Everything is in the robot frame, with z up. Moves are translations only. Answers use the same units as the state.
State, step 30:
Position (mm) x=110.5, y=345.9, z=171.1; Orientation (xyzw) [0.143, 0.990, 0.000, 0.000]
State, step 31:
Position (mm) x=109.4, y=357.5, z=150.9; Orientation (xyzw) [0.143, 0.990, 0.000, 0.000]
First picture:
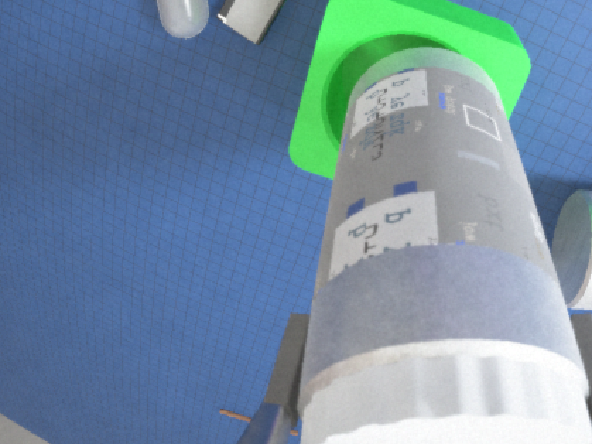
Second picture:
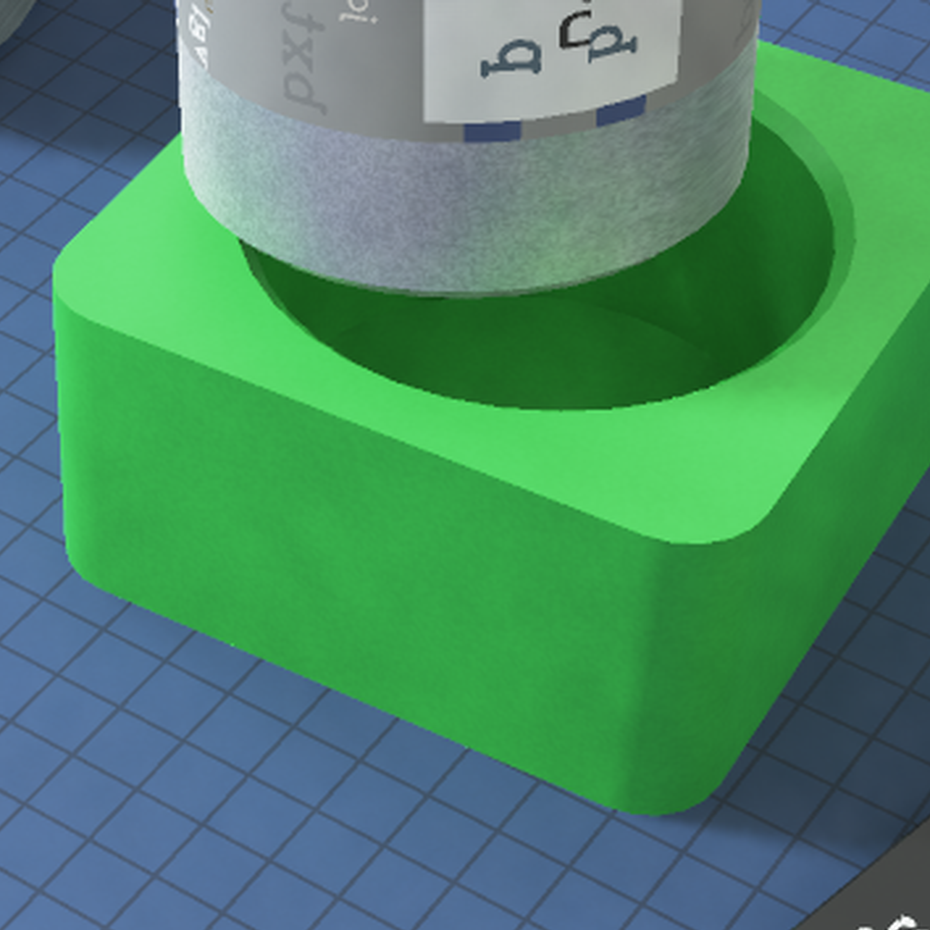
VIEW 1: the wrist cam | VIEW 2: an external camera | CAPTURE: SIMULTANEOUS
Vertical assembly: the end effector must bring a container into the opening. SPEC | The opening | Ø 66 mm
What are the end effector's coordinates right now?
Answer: x=109.4, y=357.5, z=150.9
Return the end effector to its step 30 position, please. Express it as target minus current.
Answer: x=1.1, y=-11.6, z=20.2
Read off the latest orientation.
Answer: [0.143, 0.990, 0.000, 0.000]
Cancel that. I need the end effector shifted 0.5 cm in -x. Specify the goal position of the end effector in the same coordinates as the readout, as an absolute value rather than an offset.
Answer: x=104.4, y=357.5, z=150.9
